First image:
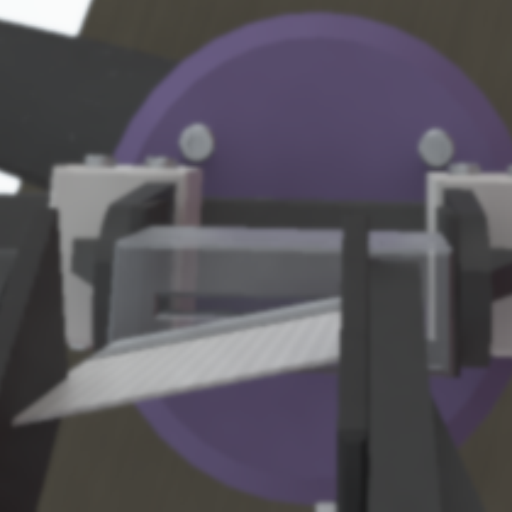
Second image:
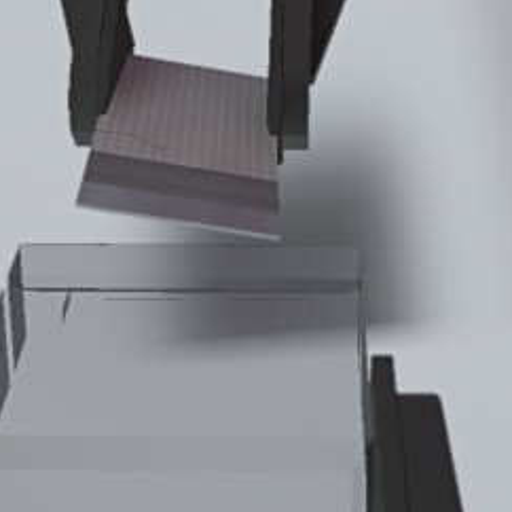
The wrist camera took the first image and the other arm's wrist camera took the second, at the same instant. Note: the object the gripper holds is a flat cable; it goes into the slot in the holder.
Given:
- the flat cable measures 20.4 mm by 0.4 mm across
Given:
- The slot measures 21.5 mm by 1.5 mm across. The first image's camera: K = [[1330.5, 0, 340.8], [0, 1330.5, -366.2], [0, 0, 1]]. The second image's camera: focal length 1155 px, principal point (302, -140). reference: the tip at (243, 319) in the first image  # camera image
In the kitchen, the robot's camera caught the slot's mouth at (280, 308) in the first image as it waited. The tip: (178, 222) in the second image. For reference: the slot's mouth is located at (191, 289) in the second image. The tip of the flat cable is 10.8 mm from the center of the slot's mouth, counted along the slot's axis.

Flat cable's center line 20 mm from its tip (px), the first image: (203, 356)
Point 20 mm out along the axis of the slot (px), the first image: (263, 341)
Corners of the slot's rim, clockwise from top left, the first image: (158, 296), (404, 302), (404, 321), (157, 315)
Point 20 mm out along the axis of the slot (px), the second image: (209, 168)
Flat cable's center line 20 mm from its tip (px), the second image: (189, 121)
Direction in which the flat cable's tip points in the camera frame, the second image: [0.04, 0.28, -0.96]
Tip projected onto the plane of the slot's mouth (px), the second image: (165, 292)
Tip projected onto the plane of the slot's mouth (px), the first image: (254, 303)
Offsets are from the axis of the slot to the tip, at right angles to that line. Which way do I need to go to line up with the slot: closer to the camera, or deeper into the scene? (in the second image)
Closer to the camera.
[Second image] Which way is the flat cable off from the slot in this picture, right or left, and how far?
Left, 2.3 mm
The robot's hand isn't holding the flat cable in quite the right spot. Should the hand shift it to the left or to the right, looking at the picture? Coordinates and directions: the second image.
It should shift it to the right.
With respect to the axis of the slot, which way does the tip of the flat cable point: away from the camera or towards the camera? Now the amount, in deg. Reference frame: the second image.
1° towards
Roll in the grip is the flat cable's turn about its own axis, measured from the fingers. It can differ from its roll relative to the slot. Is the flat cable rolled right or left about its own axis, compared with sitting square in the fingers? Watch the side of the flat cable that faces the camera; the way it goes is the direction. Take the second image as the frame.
Right
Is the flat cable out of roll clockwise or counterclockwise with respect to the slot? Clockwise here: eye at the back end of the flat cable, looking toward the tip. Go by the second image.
Counterclockwise
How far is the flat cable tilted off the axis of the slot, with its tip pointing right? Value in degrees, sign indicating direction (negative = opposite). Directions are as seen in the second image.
2
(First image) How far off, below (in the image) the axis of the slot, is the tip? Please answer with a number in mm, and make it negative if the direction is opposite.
-0.4
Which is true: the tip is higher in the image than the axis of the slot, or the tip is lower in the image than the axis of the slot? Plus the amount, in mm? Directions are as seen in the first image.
0.4 mm higher
